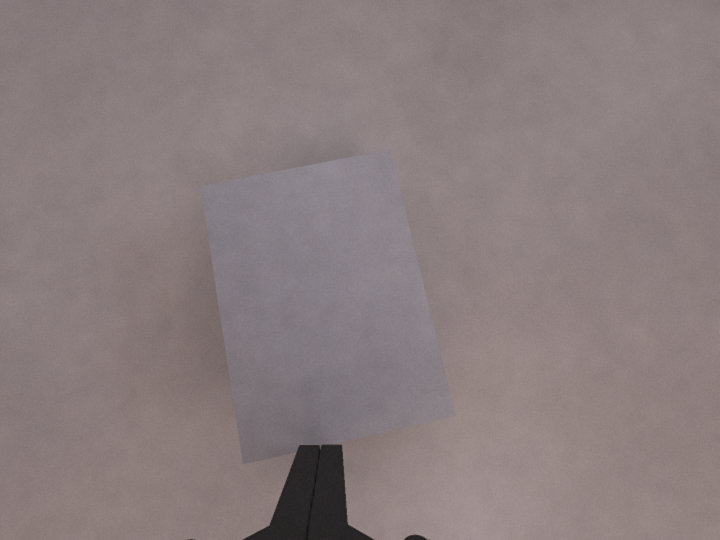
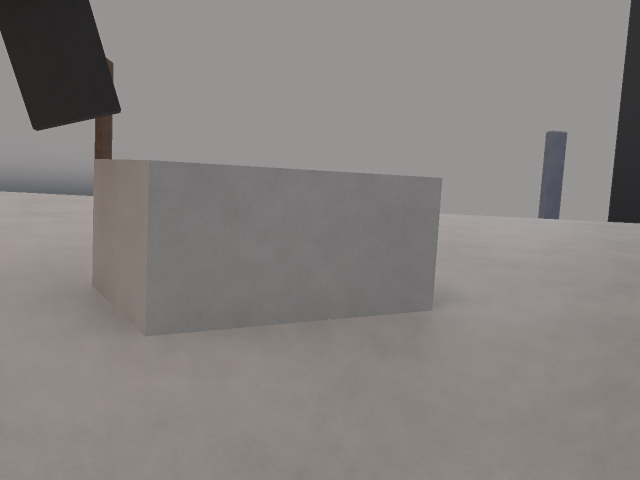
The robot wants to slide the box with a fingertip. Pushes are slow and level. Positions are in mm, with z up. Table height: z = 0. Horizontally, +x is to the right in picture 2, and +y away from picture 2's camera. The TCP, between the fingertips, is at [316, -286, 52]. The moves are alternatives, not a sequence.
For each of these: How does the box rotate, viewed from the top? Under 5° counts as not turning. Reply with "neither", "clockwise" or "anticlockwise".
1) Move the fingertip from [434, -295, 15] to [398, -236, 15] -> anticlockwise
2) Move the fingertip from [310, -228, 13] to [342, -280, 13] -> anticlockwise
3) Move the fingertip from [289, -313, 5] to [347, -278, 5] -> neither
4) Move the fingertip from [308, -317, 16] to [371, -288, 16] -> anticlockwise
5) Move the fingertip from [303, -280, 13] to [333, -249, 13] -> clockwise
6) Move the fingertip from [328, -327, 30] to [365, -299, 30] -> anticlockwise
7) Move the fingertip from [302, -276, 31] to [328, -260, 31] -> clockwise
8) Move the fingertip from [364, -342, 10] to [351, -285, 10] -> clockwise
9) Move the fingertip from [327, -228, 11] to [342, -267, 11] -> anticlockwise
